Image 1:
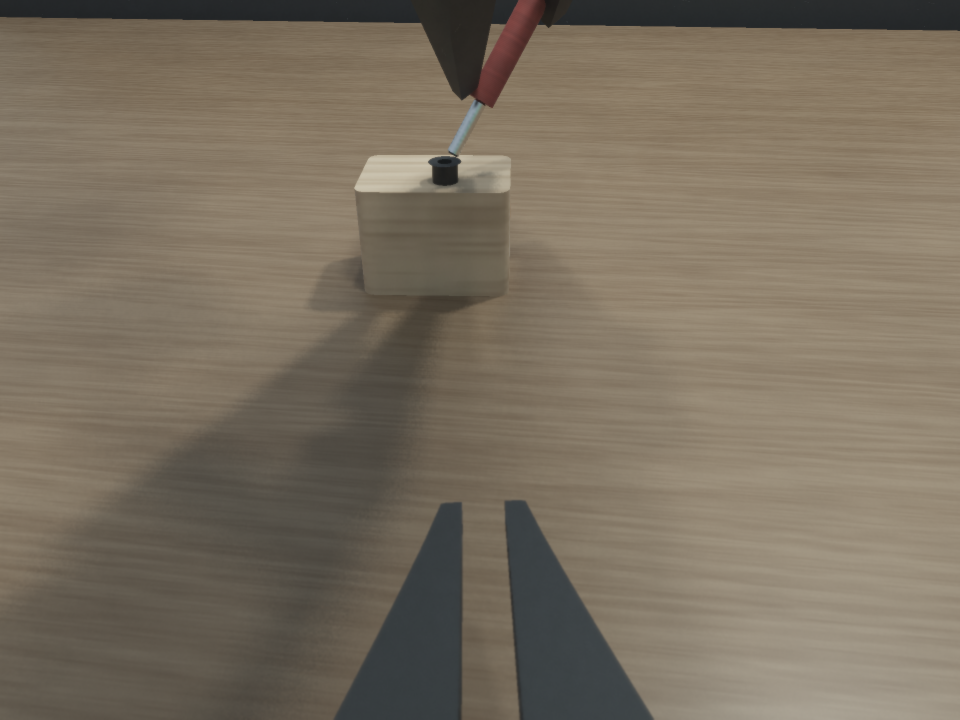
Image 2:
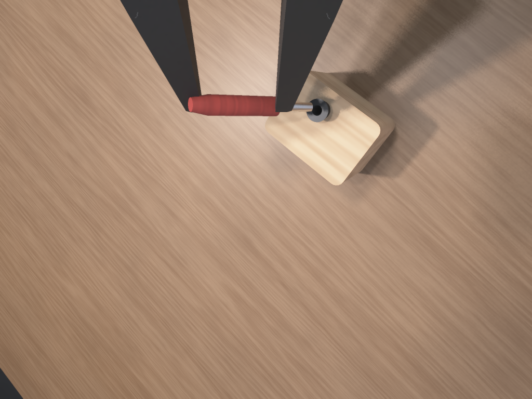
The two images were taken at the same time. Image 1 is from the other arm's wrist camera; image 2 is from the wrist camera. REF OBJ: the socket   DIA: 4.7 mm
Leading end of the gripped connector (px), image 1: (452, 154)
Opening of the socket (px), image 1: (444, 161)
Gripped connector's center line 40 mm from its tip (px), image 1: (517, 33)
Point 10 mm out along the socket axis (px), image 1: (443, 129)
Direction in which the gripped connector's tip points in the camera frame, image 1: [-0.49, 0.84, 0.23]
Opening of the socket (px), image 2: (317, 110)
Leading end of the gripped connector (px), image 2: (311, 107)
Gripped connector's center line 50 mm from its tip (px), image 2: (203, 104)
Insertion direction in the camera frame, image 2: [0.45, -0.22, 0.86]
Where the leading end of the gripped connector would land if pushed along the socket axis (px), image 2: (313, 106)
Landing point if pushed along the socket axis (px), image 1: (452, 161)
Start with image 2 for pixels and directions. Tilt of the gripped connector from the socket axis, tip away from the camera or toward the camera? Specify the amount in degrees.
Toward, 34.1°
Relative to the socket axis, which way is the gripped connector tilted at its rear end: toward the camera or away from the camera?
Away
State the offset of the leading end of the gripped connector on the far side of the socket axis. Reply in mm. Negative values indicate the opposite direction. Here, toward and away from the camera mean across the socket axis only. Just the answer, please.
+2
